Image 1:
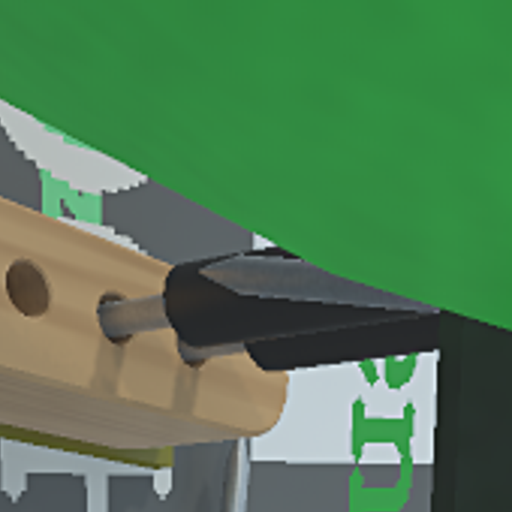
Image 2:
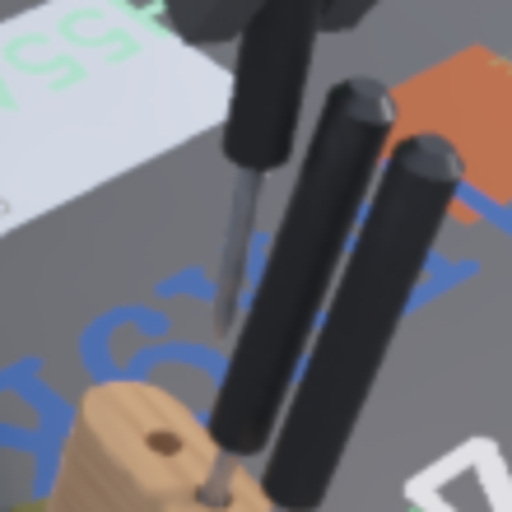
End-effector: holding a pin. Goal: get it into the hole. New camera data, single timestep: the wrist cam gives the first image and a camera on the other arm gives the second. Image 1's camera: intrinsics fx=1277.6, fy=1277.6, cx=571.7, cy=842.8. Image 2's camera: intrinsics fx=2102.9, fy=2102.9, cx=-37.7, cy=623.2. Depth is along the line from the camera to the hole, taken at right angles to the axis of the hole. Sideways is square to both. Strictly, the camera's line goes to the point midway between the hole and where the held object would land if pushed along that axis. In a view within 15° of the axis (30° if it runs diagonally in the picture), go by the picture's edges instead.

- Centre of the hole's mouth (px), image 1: (29, 289)
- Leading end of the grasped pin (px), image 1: (201, 271)
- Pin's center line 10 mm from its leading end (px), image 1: (280, 278)
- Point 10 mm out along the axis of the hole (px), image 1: (99, 276)
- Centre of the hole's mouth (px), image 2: (163, 441)
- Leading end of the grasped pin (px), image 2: (219, 342)
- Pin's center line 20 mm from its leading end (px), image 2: (241, 225)
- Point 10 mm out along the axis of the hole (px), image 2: (182, 386)
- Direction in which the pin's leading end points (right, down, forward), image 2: [-0.05, 0.62, 0.78]
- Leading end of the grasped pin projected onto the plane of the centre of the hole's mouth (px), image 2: (178, 456)
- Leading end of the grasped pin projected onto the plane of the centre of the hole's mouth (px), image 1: (56, 297)
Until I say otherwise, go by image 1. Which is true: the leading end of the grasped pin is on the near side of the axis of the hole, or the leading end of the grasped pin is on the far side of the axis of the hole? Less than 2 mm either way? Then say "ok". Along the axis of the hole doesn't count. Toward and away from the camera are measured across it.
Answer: Far side
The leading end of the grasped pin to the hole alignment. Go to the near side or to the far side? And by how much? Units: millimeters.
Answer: 3 mm to the near side
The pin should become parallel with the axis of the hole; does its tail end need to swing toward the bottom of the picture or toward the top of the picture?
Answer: Up
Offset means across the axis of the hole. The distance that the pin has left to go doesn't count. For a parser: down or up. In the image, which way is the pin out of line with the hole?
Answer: down
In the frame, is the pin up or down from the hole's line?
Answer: It's down from the line in the frame.
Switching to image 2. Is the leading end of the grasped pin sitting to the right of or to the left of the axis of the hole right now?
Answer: Right
